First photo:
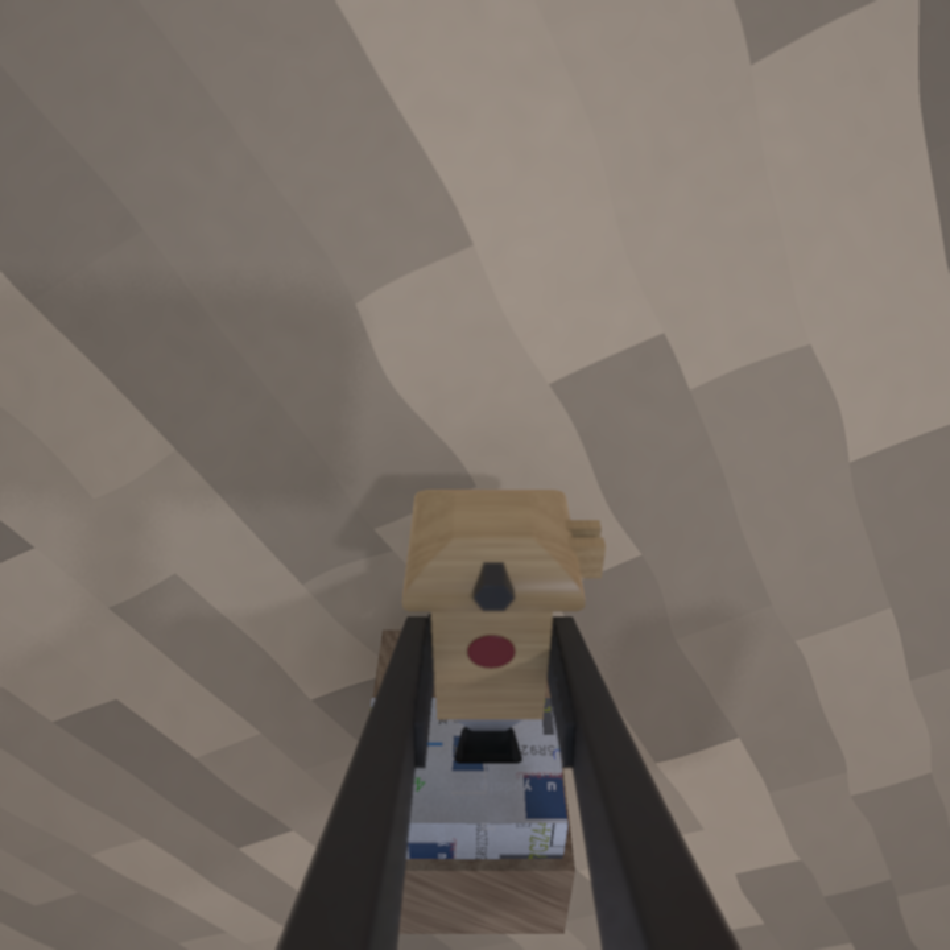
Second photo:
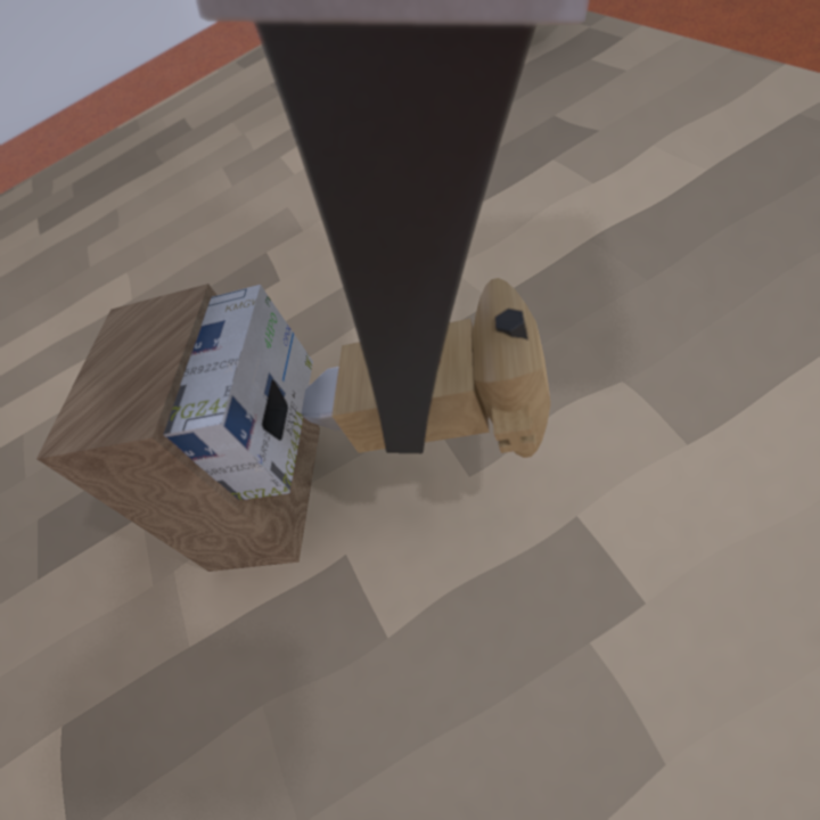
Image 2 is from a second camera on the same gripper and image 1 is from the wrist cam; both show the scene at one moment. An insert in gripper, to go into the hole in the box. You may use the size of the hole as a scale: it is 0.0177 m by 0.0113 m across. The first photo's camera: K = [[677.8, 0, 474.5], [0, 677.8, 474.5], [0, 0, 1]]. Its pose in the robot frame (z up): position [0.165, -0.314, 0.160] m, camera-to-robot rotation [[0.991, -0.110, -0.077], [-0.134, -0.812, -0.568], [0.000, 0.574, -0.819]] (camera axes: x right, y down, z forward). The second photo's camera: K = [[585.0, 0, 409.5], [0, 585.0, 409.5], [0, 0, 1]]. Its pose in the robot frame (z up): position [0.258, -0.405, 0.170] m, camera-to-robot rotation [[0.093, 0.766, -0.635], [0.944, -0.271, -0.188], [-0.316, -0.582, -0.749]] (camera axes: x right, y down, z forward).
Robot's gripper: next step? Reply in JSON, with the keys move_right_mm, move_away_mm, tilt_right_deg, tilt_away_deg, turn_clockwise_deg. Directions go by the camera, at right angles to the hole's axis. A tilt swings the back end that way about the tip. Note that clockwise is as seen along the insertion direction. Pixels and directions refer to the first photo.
{"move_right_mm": 0.0, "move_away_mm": 0.0, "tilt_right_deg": 0, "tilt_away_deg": 0, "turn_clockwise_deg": 0}
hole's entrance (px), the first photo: (488, 744)
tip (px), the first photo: (488, 720)
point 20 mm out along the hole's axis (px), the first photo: (489, 695)
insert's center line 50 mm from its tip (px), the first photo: (491, 576)
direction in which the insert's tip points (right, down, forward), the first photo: [0.00, 0.82, 0.57]
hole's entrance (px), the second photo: (276, 412)
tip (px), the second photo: (308, 406)
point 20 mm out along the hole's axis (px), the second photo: (339, 401)
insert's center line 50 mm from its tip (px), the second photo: (480, 374)
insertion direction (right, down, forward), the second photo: [-0.95, 0.17, 0.27]
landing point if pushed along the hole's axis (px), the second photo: (276, 412)
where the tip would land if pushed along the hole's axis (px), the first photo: (488, 744)

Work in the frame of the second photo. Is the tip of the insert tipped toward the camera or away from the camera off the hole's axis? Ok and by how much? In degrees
0°
